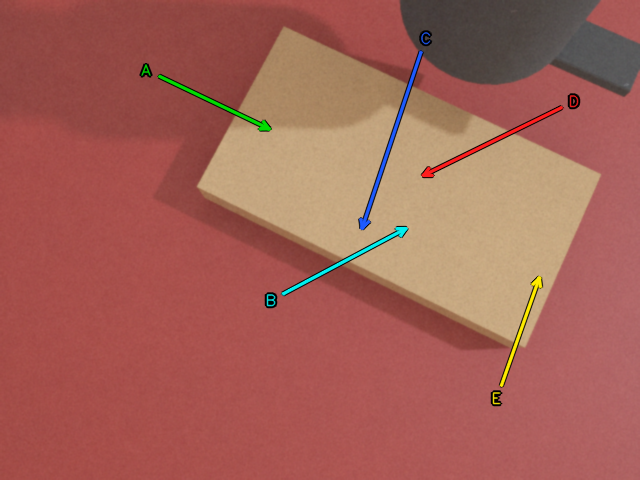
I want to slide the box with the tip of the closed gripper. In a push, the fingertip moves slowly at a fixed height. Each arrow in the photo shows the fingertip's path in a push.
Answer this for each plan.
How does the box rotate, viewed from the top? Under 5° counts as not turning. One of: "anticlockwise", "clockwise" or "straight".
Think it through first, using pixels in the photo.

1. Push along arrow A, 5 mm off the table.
Center of mass: (396, 186)
Path: (159, 76) to (269, 128)
The line of the push goes through the center of mass.
That leaves almost no lever to turn it.
Answer: straight
